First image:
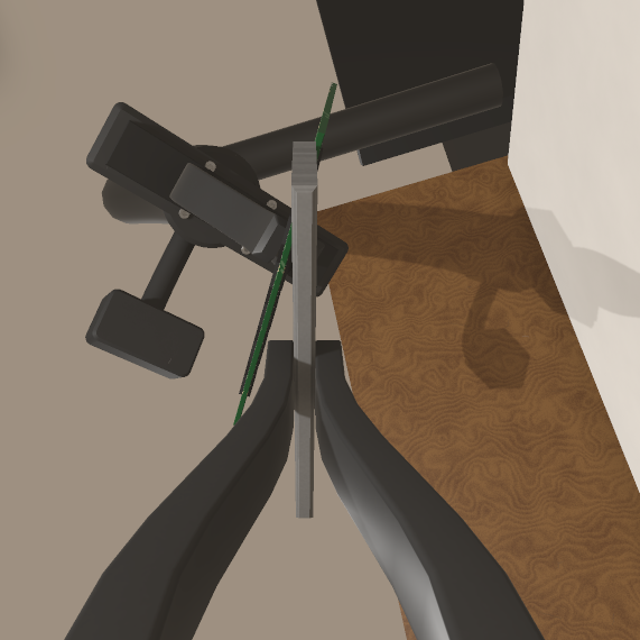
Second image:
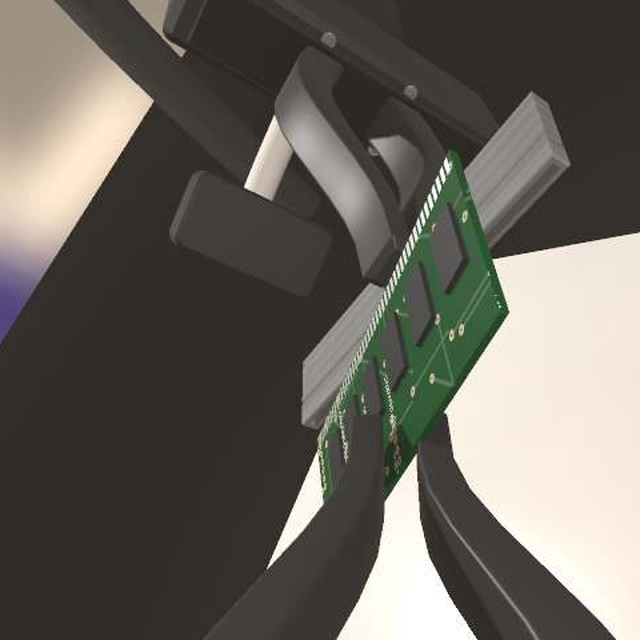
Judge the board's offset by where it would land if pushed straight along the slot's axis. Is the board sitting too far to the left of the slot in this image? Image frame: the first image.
Yes
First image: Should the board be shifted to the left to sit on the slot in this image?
No
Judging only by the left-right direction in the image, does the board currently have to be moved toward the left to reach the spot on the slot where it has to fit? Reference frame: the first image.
No
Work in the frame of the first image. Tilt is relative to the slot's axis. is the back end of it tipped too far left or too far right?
right
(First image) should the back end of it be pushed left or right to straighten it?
left
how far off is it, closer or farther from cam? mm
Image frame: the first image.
closer, 3.7 mm
